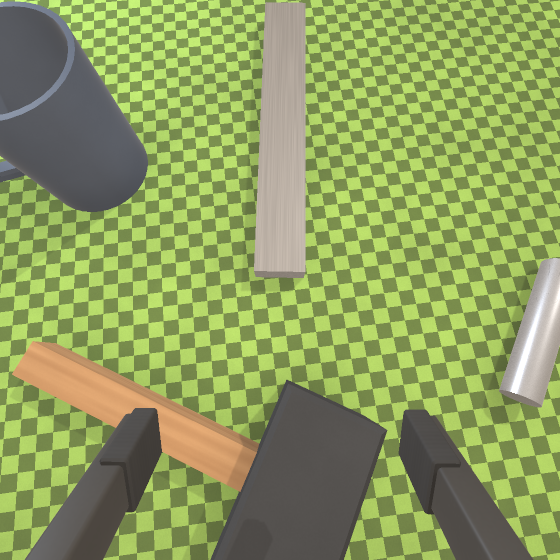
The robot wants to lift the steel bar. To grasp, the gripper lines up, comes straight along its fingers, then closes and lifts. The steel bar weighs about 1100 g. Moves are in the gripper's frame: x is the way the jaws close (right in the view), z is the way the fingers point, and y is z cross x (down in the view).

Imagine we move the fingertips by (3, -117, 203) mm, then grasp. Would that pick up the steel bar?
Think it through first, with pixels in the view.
Open fingertips: (242, 122) and (328, 122)
Their height above the table: 11 mm
Way in: clear.
The fingers overlap it by 9 mm from their tips.
Width at the pads: 35 mm
Once gripped, the pads press on it head-on.
Weight: about 1100 g
Center of mass: (282, 128)
The pads can hold that.
Answer: Yes.
